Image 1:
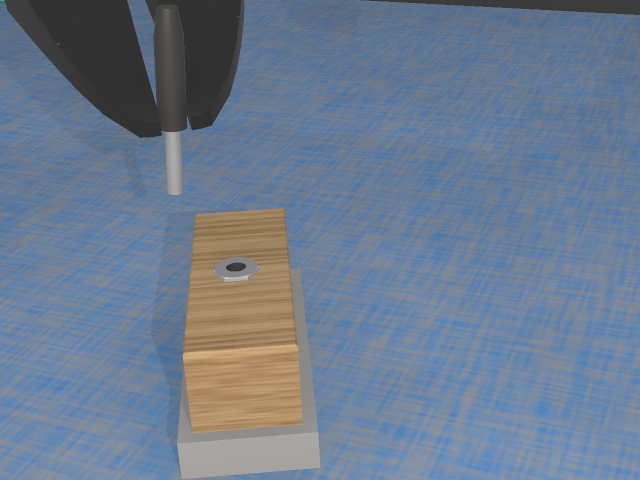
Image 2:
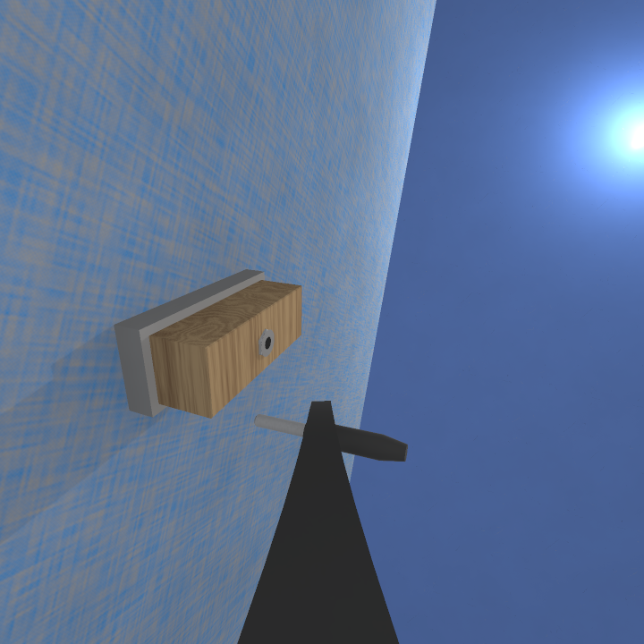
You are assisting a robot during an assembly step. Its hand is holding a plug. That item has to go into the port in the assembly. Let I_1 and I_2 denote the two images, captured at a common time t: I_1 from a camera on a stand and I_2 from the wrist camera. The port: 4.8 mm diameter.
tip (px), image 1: (175, 194)
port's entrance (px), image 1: (236, 267)
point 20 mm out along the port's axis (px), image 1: (228, 190)
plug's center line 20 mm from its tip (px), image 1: (172, 119)
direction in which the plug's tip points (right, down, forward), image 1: [-0.02, 0.90, 0.43]
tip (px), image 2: (256, 419)
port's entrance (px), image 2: (267, 343)
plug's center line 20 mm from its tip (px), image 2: (313, 432)
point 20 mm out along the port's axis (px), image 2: (317, 352)
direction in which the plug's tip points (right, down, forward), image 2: [-0.93, -0.10, 0.35]
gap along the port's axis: 9.0 mm
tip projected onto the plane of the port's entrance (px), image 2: (232, 413)
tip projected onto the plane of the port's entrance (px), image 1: (179, 225)
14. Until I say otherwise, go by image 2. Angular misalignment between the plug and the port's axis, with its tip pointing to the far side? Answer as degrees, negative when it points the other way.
3
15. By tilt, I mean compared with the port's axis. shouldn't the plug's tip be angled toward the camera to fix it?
yes
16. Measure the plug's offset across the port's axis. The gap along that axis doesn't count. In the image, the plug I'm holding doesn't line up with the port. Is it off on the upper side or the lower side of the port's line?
lower
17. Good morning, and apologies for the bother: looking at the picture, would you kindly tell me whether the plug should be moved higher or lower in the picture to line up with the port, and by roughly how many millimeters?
Higher, by 26.3 mm
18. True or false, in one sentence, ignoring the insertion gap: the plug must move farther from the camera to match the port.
True, it must move farther from the camera.
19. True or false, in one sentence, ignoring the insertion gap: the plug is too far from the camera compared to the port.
False, it is not too far from the camera.
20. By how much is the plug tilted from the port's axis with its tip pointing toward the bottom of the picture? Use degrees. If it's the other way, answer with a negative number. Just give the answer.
3
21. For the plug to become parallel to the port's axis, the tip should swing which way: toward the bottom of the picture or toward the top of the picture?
up
